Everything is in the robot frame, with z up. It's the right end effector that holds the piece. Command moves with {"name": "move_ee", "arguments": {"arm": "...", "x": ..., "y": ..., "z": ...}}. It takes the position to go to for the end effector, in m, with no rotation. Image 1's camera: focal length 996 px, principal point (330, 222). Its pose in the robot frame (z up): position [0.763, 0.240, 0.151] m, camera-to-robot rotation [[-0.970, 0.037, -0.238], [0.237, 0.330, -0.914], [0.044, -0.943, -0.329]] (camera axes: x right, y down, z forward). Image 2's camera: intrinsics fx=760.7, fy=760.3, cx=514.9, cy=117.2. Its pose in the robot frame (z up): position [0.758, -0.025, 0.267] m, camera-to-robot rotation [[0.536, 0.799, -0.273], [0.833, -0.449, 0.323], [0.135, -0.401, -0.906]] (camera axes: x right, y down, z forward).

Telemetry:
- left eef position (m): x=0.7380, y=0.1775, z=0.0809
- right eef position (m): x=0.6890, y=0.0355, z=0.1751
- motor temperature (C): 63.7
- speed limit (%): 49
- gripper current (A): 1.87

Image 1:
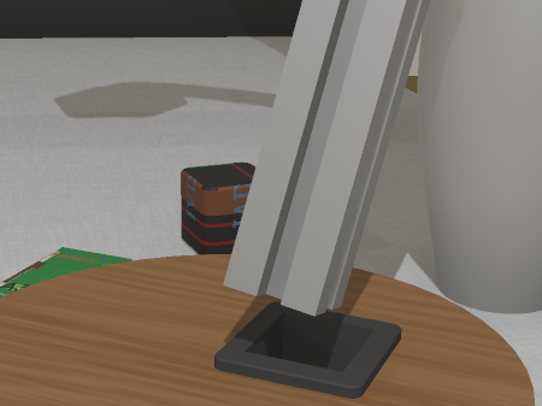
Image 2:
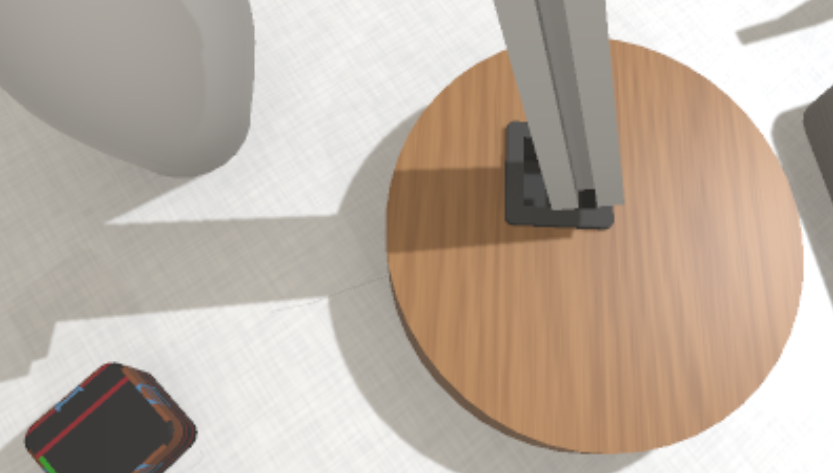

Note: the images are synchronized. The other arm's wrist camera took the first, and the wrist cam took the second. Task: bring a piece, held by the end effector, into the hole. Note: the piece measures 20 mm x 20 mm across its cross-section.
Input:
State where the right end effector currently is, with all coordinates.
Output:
x=0.6890, y=0.0355, z=0.1751

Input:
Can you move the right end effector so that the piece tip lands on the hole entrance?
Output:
{"name": "move_ee", "arguments": {"arm": "right", "x": 0.6823, "y": 0.0336, "z": 0.1636}}
